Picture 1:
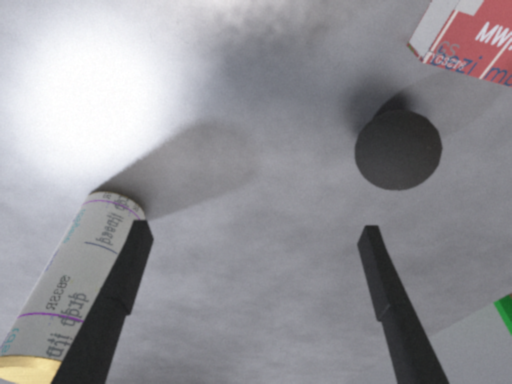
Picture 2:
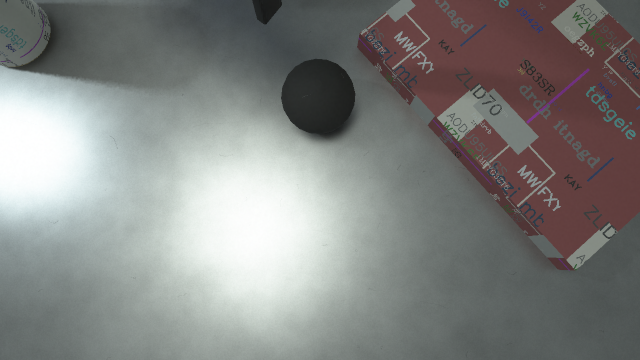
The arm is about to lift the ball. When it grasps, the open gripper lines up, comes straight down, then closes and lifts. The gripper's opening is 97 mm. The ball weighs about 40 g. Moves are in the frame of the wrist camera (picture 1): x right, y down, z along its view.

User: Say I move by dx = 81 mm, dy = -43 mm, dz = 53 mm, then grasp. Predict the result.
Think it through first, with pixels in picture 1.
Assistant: Open fingertips: [307, 151] and [459, 154]
Their height above the table: 25 mm
Way in: clear.
The fingers overlap it by 26 mm from their tips.
Width at the pads: 49 mm
Once gripped, the pads press on it head-on.
Weight: about 40 g
Center of mass: [395, 151], 2 mm horizontally from the middle of where it's gripped
The pads can hold that.
Answer: It's held firmly, and lifts cleanly.

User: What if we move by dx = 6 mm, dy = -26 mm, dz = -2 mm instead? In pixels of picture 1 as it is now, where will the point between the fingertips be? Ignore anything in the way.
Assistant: [268, 176]

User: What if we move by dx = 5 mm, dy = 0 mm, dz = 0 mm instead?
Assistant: [267, 232]

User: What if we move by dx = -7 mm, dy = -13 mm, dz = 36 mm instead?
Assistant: [244, 202]

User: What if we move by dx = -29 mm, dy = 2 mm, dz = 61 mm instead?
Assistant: [211, 223]
